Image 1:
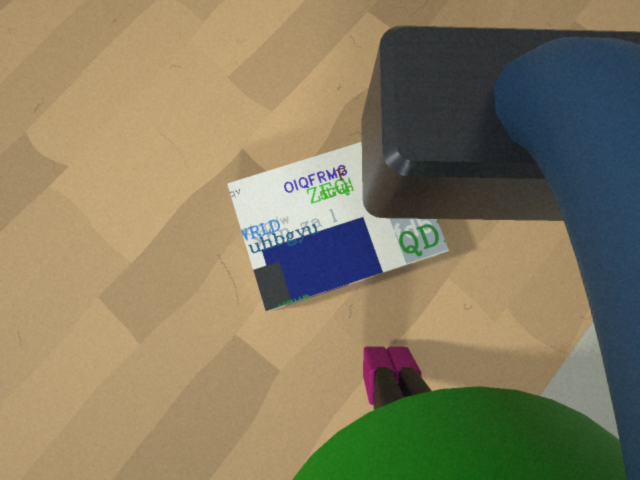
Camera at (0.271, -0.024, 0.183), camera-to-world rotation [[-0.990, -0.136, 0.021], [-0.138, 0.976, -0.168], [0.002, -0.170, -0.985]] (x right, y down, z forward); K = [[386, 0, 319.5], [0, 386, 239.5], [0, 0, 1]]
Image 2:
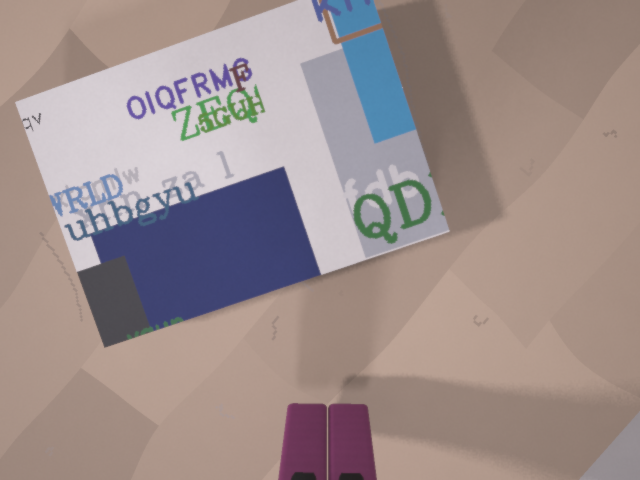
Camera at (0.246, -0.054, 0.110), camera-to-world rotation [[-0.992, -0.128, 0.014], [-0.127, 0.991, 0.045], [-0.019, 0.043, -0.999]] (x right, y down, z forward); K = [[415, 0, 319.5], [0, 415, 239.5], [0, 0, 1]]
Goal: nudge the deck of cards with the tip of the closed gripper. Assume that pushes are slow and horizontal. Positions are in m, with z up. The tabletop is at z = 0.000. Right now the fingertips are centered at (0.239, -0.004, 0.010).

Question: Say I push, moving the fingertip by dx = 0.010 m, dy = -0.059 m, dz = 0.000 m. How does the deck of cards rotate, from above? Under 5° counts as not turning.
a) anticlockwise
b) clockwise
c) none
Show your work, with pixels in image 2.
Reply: The push goes from (327, 425) to (317, 180).
In image 2, it goes mostly up.
The center of mass is at (239, 171).
The push's line passes right of the center of mass.
Pushing up, right of the center of mass, turns it counterclockwise.
Answer: a
